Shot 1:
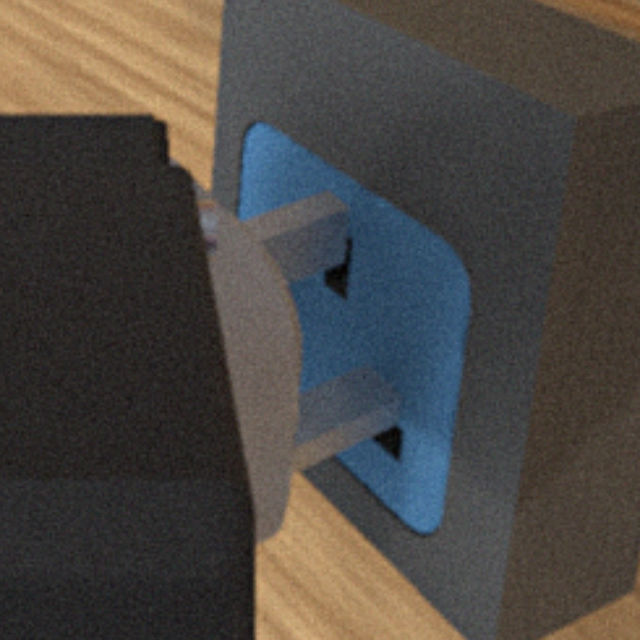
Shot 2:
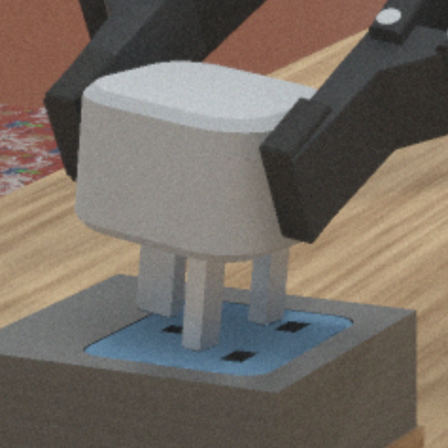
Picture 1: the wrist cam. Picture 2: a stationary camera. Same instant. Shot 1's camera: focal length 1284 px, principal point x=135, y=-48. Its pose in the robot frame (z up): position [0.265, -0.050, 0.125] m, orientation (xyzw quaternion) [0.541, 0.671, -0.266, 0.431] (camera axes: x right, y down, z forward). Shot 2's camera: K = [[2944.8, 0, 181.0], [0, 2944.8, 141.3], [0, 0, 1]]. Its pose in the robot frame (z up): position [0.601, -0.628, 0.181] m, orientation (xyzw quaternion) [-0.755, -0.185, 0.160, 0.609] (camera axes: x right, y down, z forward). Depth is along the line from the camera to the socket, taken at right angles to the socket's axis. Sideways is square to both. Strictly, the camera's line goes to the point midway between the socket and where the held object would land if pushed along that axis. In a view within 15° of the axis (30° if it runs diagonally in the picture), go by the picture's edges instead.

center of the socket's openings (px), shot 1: x=332, y=315
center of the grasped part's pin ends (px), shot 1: x=334, y=274
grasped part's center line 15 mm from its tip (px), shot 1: x=232, y=315
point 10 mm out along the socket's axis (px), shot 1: x=267, y=335
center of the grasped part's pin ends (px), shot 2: x=191, y=322
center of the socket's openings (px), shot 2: x=220, y=335
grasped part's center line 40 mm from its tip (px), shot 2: x=207, y=116
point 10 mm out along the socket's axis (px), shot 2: x=219, y=283
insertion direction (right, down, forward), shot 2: [0.02, 0.98, 0.21]
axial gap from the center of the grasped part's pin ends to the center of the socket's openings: 1.5 mm
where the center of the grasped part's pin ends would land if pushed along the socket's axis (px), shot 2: x=191, y=329
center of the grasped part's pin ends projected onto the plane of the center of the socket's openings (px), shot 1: x=343, y=272

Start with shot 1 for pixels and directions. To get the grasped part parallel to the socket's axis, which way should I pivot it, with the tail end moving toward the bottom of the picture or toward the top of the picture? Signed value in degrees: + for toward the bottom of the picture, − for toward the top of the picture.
-5

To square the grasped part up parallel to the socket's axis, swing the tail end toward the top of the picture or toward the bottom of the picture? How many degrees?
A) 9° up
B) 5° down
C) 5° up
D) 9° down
C

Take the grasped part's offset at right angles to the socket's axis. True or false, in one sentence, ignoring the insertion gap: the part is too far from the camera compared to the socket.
False, it is not too far from the camera.

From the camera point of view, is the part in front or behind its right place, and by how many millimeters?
In front, 5.2 mm

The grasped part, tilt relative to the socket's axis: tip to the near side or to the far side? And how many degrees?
near side, 4°

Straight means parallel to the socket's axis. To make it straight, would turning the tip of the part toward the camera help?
No

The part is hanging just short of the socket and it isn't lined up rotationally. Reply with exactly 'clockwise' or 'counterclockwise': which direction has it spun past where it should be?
clockwise

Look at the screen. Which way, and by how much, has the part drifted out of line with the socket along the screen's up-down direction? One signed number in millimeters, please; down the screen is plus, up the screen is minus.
-4.5 mm

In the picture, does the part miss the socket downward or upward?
It misses upward in the picture.

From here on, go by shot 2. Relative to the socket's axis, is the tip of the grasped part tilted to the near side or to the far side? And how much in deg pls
far side, 3°

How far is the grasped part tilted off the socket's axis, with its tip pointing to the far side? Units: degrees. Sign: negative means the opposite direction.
+3
